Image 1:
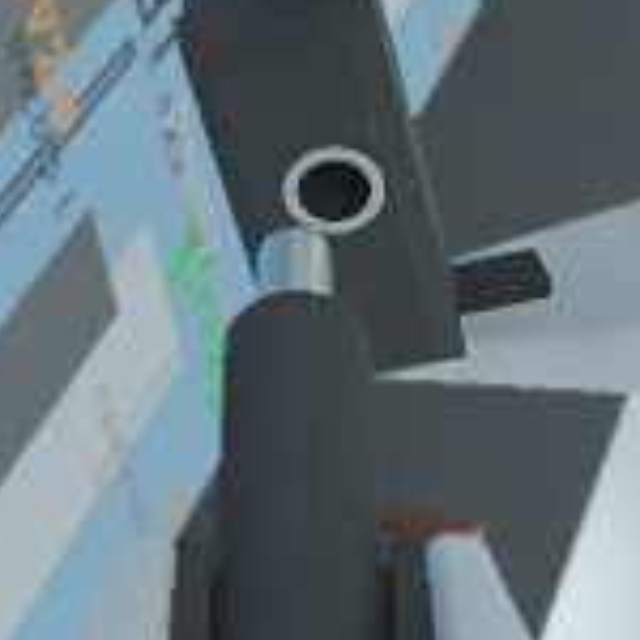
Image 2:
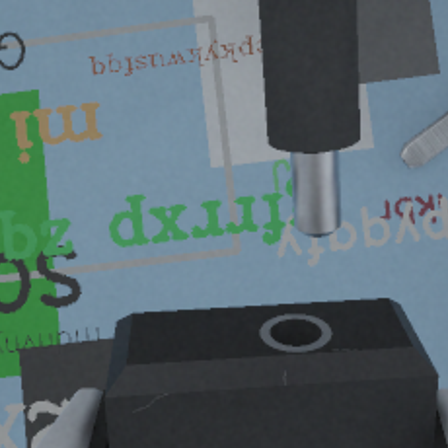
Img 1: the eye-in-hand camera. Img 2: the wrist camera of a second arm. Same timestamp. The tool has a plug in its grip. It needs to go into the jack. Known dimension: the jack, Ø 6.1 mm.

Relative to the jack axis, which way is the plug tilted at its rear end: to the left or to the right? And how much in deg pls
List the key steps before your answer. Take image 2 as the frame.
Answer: Tip at (318, 230)
20 mm back along its center line: (310, 58)
If it were straight, that would be at (320, 58)
The difference has a component of 10.3 px to the left
At about 9.39 px/mm, that's 10.3 / 9.39 = 1.1 mm
Its rear end leans asin(1.1 / 20) = 3° that way, so its tip points to the right
Answer: left, 3°
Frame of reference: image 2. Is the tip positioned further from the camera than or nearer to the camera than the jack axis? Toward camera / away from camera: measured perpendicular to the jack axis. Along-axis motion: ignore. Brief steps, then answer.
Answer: Image 2: tip at (318, 230), jack at (295, 332)
Image 1: tip at (294, 250), jack at (334, 190)
Let g be the gap along the axis, d the offset away from image 2's camera, and s the offset to the right in image 2
s ≈ 2.5 mm
In image 2 it looks 11.5 mm out along the axis: 0.86 g + 0.52 d - 0.01 s = 11.5
In image 1 it looks -3.2 mm across the axis (right is positive): -1.0 d - 0.04 s = -3.2
Solving: g = 11.5 mm, d = 3.1 mm
Answer: further
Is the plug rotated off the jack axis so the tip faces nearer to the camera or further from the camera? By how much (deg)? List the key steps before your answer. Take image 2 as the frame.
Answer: If it were straight, the plug would be seen about 66° from end-on
It's seen about 67° from end-on
Its rear end leans 67 - 66 = 1° further from the camera, so its tip points nearer to the camera
Answer: nearer, 1°
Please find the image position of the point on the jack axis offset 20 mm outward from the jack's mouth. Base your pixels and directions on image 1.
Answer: (342, 341)
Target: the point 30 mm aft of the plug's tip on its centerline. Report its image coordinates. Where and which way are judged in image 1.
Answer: (299, 556)
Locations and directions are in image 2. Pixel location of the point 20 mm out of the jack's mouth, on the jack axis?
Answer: (296, 170)
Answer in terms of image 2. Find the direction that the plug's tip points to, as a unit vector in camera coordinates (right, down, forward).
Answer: [0.07, 0.94, 0.32]
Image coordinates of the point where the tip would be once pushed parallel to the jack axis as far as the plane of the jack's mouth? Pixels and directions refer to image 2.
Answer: (317, 319)
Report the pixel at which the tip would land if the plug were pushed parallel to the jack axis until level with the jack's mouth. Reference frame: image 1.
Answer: (293, 168)
